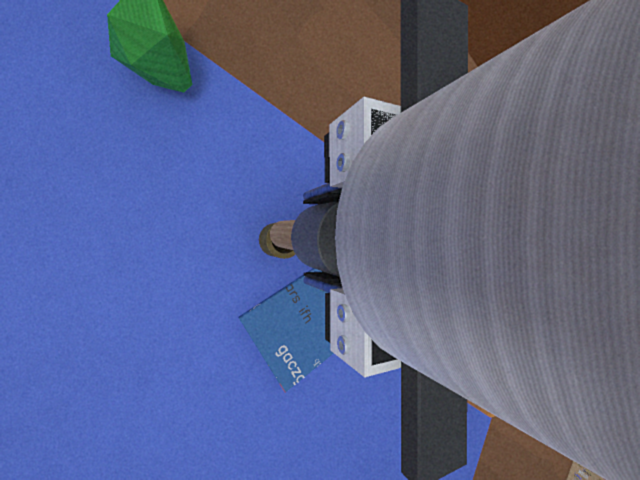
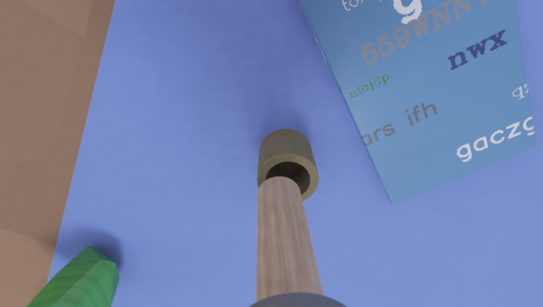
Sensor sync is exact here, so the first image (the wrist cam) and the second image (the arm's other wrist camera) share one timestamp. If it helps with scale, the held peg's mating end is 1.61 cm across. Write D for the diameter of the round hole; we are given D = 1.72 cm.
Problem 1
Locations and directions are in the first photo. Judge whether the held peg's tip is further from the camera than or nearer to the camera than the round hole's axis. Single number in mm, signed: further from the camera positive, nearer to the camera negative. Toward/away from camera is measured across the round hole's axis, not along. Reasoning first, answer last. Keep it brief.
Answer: The first photo: tip at [282, 234], round hole at [285, 239]
The second photo: tip at [278, 192], round hole at [287, 181]
Let g be the gap along the axis, d the offset away from the first photo's camera, and s the offset downward in the first photo
s ≈ -3.6 mm
In the first photo it looks -1.8 mm out along the axis: 0.29 g + 0.96 d + 0.04 s = -1.8
In the second photo it looks 4.1 mm out along the axis: 0.55 g - 0.83 d + 0.07 s = 4.1
Solving: g = 3.6 mm, d = -2.8 mm
Answer: -2.8
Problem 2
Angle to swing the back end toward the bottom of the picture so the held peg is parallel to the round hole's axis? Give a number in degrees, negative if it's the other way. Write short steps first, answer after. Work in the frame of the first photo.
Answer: Tip at [282, 234]
50 mm back along its center line: [317, 236]
If it were straight, that would be at [314, 232]
The difference has a component of 4.4 px toward the bottom of the picture
At about 2.28 px/mm, that's 4.4 / 2.28 = 1.9 mm
Its back end leans asin(1.9 / 50) = 2° that way, so its tip points toward the top of the picture
Answer: -2
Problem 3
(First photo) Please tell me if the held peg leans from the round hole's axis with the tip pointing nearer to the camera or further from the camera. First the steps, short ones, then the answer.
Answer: Tip at [282, 234]
50 mm back along its center line: [317, 236]
If it were straight, that would be at [314, 232]
The difference has a component of 3.0 px further from the camera
At about 2.09 px/mm, that's 3.0 / 2.09 = 1.4 mm
Its back end leans asin(1.4 / 50) = 2° that way, so its tip points nearer to the camera
Answer: nearer
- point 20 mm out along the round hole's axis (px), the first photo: [295, 240]
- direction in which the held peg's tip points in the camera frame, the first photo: [-0.41, -0.05, 0.91]
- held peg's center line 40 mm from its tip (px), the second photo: [287, 281]
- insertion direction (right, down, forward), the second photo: [0.00, -0.47, 0.88]
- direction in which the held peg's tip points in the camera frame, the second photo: [-0.04, -0.44, 0.90]
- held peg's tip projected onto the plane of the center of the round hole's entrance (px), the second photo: [278, 187]
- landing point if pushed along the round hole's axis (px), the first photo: [280, 234]
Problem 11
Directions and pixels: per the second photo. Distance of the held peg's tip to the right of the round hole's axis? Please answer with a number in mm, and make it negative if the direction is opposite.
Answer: -3.8
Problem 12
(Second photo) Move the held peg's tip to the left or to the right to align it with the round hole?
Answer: right
